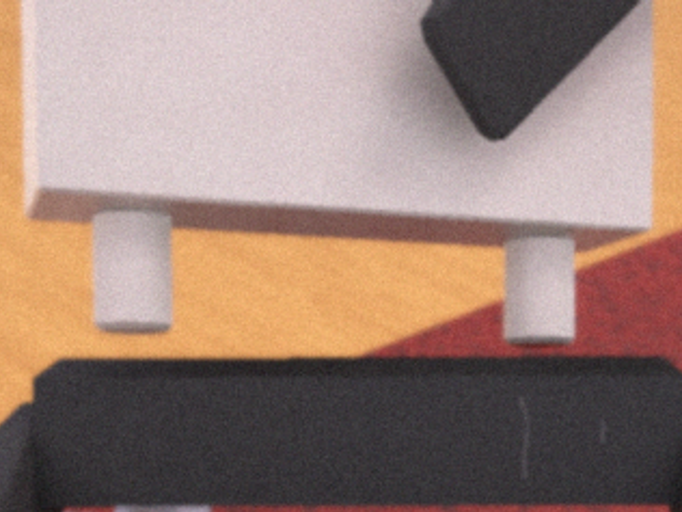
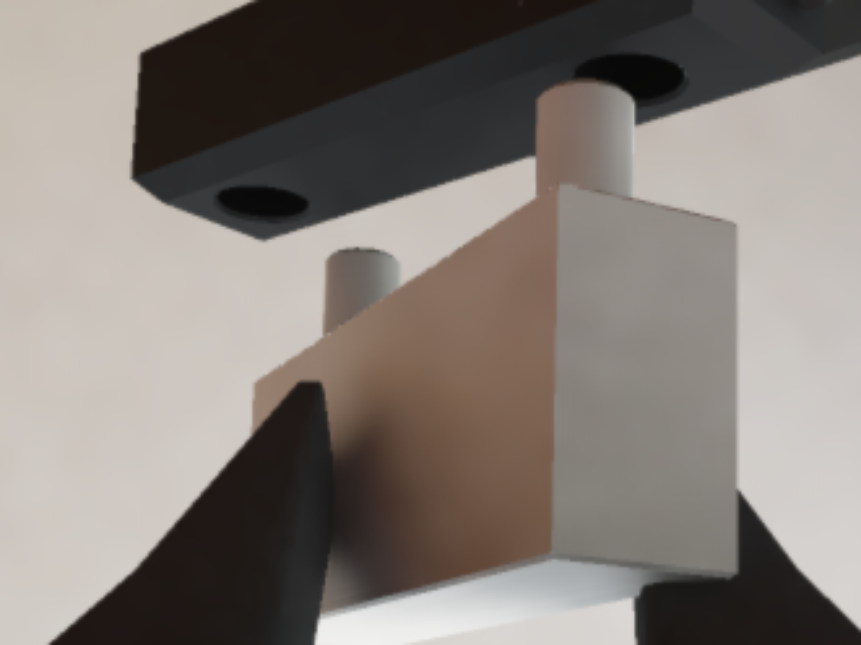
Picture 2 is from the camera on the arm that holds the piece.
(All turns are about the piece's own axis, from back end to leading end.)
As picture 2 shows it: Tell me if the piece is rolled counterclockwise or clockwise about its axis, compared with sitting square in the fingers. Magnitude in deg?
30° clockwise
